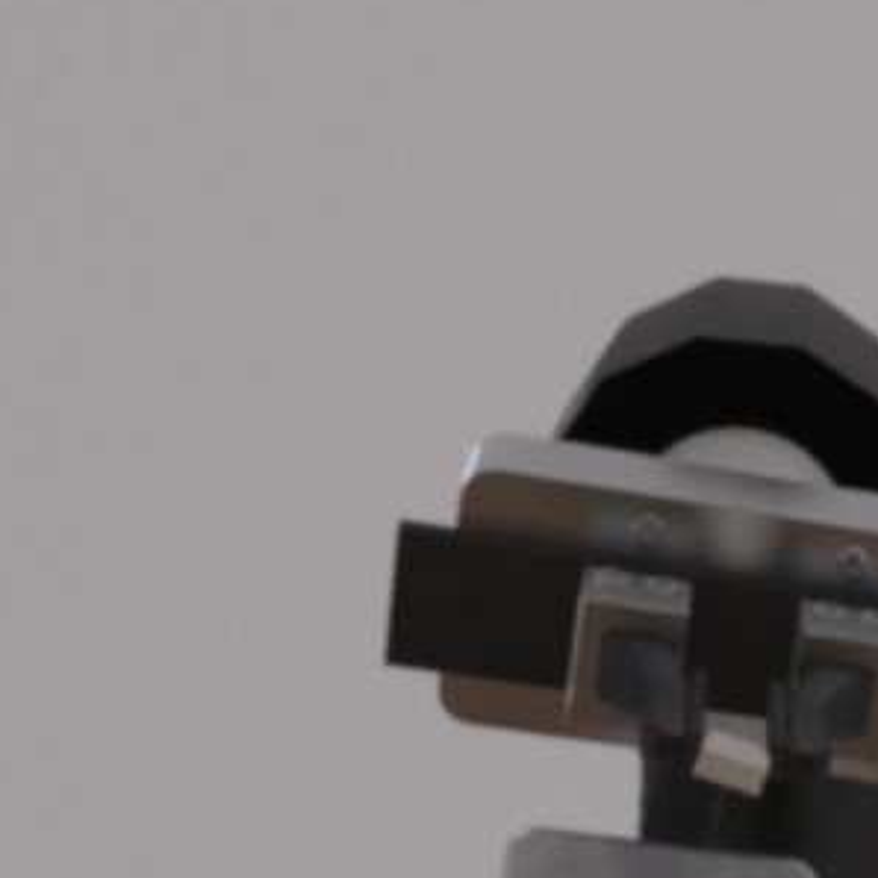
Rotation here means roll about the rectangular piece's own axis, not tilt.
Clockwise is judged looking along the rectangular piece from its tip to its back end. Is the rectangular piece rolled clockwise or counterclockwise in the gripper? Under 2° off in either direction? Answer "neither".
clockwise
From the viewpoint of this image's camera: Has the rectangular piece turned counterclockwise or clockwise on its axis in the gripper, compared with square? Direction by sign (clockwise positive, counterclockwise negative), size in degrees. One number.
11
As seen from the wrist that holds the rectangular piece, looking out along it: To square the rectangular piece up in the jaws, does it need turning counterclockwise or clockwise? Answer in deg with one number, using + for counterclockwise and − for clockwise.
-11
